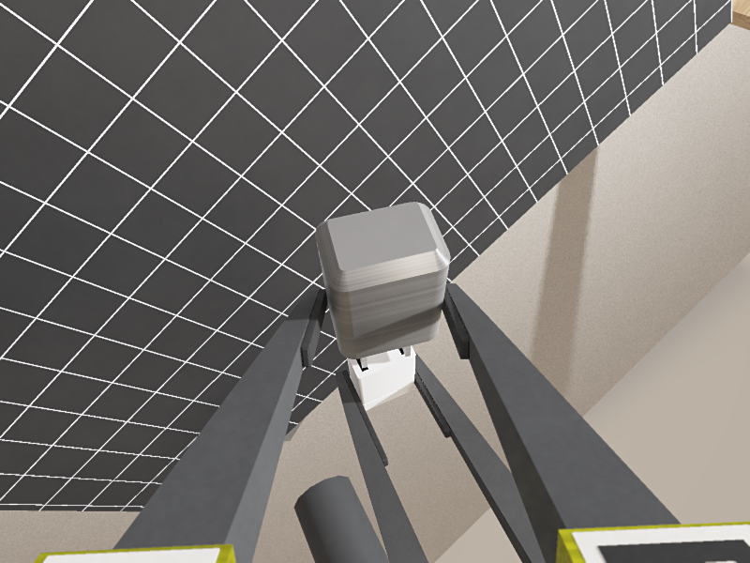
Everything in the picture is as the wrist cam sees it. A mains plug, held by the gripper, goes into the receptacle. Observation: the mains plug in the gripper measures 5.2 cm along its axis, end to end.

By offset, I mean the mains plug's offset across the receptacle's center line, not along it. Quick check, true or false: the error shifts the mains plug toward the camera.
True
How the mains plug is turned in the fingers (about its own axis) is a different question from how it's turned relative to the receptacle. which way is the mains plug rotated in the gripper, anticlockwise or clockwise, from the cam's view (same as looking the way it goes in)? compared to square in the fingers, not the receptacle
anticlockwise
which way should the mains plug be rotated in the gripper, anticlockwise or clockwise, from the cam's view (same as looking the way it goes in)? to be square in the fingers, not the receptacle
clockwise
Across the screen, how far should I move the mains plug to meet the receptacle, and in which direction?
1 mm to the left
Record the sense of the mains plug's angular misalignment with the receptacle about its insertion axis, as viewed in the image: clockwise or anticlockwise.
clockwise
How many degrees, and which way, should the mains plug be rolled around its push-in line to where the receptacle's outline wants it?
9° counterclockwise.
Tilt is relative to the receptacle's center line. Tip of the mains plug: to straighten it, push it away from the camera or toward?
Toward
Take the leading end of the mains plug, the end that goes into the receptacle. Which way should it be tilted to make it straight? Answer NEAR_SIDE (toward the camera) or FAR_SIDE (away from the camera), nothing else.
NEAR_SIDE
